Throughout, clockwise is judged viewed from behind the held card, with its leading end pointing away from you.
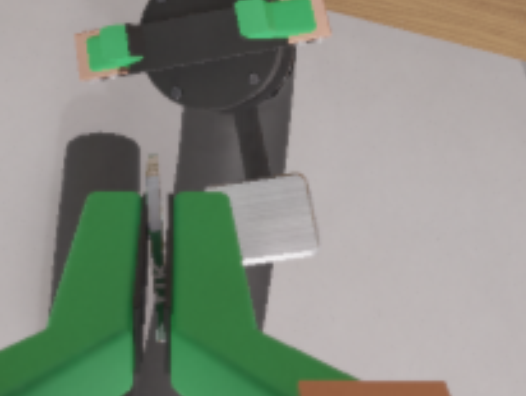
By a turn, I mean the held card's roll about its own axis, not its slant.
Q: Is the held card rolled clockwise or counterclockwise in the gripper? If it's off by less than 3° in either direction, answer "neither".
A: counterclockwise
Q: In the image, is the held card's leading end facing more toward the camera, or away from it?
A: away
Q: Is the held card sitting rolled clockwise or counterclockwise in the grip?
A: counterclockwise
